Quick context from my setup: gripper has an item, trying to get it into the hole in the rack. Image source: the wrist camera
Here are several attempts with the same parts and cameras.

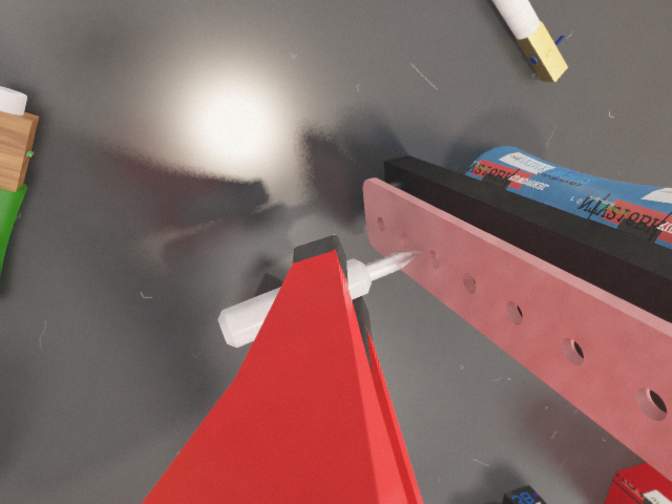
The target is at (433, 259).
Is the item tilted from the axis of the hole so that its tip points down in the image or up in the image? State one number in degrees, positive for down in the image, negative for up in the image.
-5.5
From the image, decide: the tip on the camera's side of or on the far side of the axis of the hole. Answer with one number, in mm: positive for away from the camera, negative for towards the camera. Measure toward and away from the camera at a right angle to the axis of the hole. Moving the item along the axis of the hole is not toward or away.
5.9
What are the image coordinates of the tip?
(421, 251)

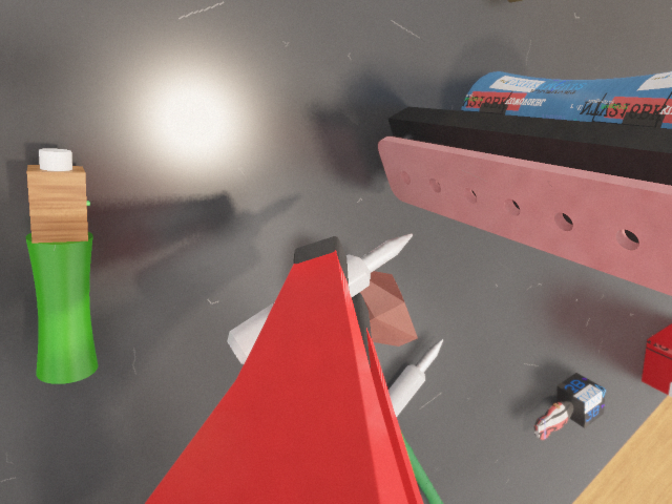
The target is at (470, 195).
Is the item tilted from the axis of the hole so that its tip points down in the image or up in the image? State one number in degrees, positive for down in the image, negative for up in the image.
0.0
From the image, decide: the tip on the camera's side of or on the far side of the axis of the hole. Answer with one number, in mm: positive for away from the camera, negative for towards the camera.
0.0
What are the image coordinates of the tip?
(412, 234)

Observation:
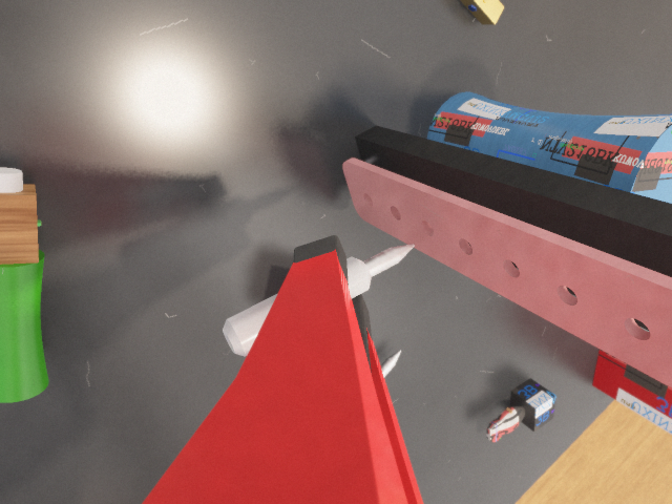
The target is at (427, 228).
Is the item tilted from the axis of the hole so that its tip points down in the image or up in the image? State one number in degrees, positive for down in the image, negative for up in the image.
4.5
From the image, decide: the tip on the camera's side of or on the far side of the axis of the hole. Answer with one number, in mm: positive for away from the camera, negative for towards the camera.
-4.8
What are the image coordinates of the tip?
(414, 244)

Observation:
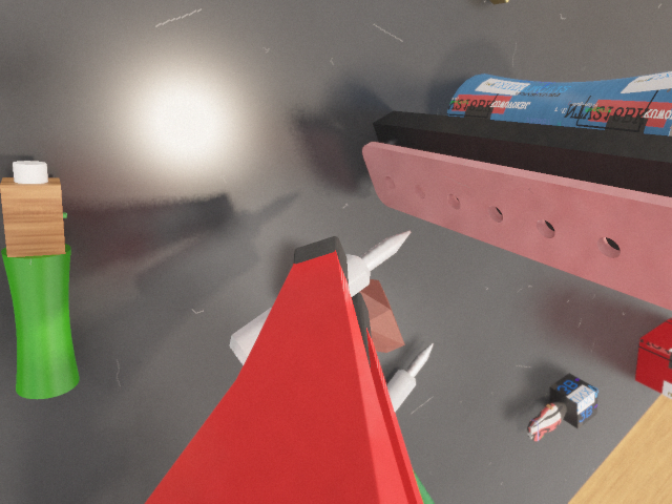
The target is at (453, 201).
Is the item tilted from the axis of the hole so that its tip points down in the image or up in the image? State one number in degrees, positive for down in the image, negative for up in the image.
-1.2
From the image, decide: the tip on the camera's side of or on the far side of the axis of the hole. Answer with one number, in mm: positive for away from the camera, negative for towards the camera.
0.1
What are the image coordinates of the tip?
(409, 231)

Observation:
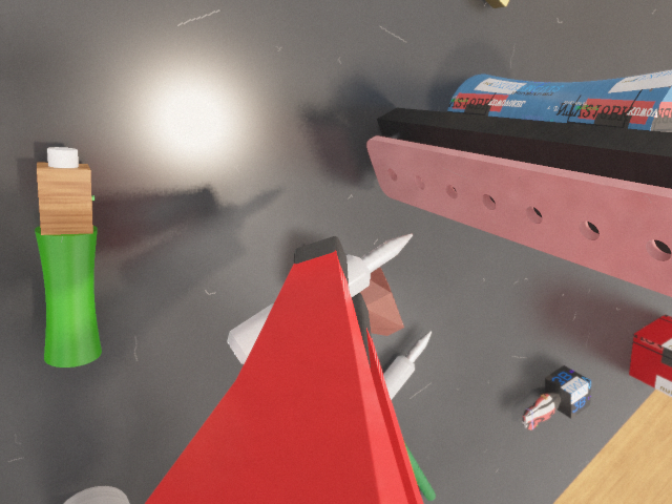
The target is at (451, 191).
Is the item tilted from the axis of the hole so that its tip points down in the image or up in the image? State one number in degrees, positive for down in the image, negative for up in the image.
0.0
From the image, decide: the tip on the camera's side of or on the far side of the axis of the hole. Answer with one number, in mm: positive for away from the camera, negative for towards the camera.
-10.2
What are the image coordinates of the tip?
(412, 234)

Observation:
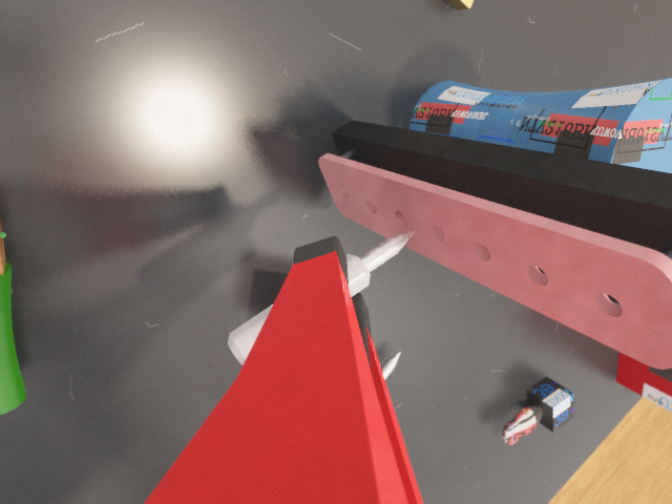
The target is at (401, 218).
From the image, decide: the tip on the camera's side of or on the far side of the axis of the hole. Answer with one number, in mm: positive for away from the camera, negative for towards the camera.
-6.1
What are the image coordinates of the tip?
(413, 231)

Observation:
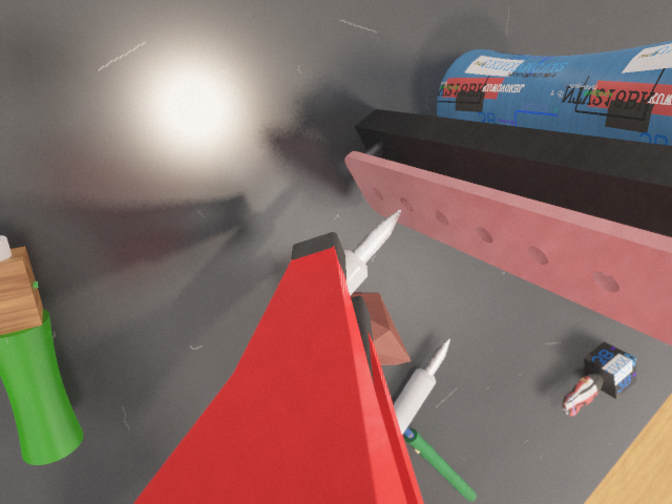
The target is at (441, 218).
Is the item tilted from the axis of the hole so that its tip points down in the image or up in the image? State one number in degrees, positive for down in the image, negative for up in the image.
-7.3
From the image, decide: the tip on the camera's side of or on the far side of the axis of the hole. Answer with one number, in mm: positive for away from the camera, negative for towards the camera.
1.8
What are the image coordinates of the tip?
(400, 210)

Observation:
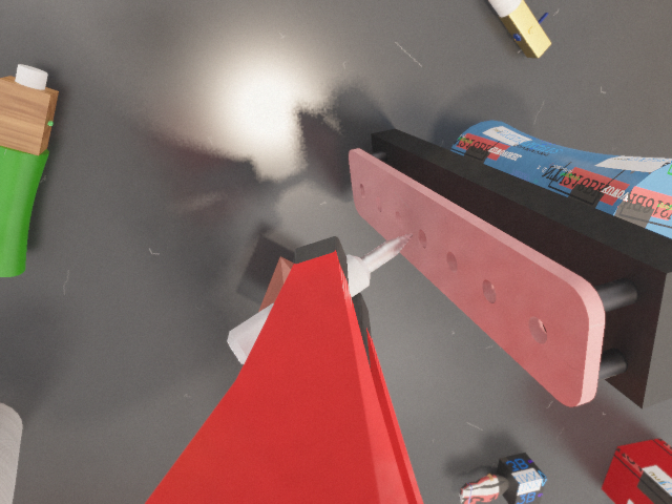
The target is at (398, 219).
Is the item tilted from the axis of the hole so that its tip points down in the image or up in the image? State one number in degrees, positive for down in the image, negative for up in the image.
-17.5
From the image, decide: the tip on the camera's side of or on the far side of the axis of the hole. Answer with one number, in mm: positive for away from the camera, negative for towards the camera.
-9.0
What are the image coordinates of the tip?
(412, 234)
